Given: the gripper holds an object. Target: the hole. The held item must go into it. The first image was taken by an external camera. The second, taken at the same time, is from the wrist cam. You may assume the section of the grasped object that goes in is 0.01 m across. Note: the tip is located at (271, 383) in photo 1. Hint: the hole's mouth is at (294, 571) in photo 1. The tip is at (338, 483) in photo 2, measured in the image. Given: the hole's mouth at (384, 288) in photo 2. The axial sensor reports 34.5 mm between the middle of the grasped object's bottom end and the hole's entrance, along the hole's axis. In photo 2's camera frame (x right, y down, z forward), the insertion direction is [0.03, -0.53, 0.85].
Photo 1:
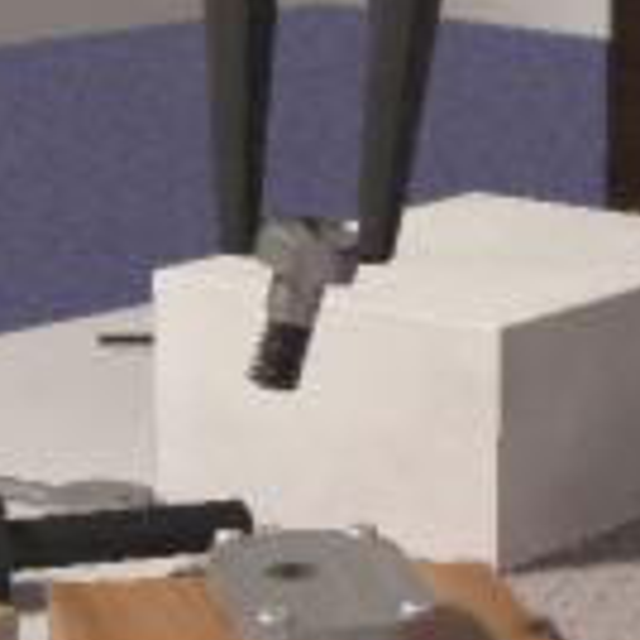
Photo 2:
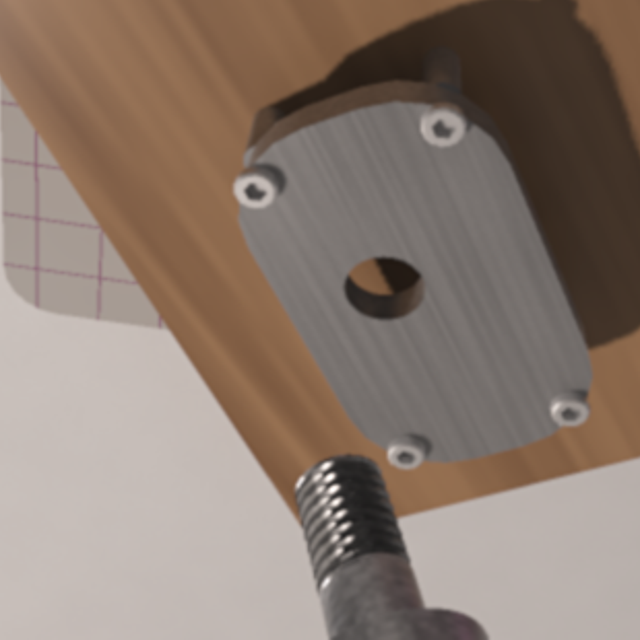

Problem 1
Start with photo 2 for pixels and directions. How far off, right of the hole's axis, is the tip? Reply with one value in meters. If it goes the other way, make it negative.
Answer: -0.0042

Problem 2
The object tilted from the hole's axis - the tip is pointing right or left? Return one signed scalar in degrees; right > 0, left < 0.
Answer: -16

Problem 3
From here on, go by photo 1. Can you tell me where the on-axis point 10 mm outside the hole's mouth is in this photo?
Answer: (293, 518)

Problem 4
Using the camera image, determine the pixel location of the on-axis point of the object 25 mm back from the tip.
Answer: (307, 252)

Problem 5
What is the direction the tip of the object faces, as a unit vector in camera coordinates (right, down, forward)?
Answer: [-0.26, 0.89, 0.38]

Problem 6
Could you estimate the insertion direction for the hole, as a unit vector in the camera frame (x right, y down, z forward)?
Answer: [0.00, 0.95, 0.32]

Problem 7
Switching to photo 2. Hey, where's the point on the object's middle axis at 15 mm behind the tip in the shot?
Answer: (372, 604)

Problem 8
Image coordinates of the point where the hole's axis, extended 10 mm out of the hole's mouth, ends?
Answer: (382, 338)

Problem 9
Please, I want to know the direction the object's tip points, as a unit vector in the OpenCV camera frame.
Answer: [-0.24, -0.53, 0.81]

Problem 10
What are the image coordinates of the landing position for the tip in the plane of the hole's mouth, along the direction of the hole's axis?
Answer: (353, 282)

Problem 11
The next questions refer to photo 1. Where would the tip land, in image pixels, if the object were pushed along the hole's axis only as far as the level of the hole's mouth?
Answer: (273, 568)

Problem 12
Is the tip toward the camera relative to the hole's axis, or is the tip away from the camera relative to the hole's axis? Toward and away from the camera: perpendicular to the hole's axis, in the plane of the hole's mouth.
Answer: Away

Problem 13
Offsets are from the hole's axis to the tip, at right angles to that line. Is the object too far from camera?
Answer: Yes
